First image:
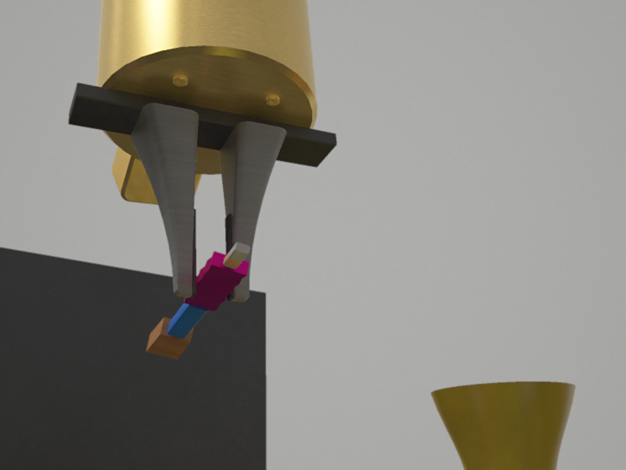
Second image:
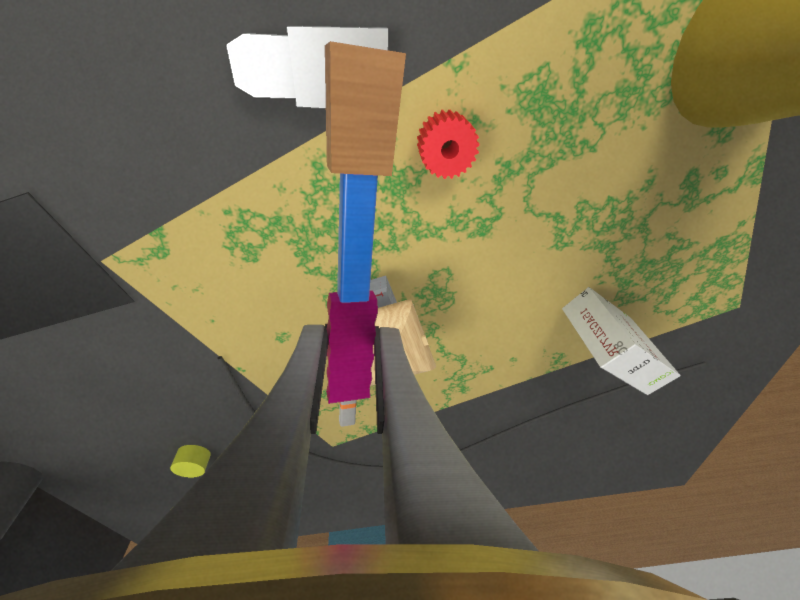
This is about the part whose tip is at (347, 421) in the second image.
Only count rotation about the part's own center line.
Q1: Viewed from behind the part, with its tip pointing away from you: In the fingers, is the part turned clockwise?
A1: No
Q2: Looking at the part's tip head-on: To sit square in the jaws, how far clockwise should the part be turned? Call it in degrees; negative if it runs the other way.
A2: -12
